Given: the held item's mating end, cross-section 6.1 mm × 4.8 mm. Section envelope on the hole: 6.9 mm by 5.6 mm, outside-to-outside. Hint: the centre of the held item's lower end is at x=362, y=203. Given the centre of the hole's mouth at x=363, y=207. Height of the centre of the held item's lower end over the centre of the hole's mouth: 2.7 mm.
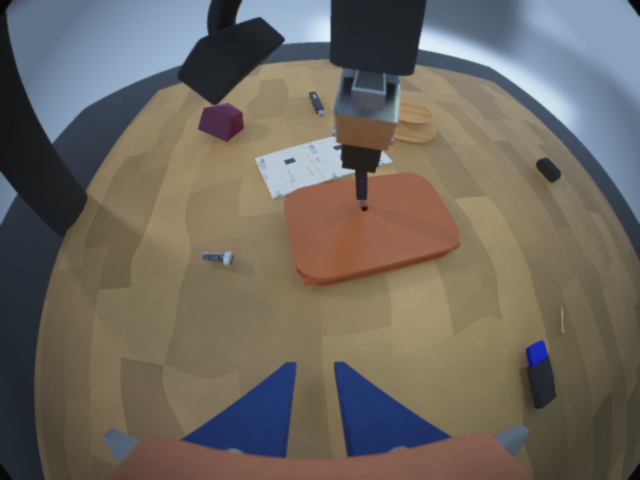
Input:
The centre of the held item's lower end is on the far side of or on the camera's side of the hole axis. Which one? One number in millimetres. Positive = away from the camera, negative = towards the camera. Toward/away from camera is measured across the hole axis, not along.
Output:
1.1
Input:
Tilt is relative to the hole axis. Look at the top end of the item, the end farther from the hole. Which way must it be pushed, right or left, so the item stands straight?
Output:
Right
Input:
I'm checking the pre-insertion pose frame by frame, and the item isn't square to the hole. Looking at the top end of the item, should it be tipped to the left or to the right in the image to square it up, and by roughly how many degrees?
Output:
To the right, about 7°
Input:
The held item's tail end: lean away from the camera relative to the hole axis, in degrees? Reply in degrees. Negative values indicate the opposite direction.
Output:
-4
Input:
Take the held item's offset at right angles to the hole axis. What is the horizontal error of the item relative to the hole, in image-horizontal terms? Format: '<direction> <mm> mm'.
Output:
left 1.8 mm
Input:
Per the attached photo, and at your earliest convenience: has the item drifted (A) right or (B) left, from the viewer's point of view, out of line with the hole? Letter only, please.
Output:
B
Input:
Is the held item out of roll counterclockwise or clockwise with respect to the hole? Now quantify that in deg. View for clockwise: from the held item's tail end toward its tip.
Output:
Can't tell exactly from this view: probably between 28 deg clockwise and 9 deg counterclockwise. I'd look again from closer, or from another side.
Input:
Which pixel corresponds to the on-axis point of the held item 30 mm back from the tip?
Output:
x=361, y=173
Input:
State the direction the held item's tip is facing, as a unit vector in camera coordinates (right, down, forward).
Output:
[0.15, 0.50, 0.85]
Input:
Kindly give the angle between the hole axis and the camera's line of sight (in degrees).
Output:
41 deg
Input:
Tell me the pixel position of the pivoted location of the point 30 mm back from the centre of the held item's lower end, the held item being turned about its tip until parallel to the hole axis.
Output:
x=368, y=172
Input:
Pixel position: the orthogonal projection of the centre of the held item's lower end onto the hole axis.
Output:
x=364, y=205
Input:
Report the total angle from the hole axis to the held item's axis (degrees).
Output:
9 deg
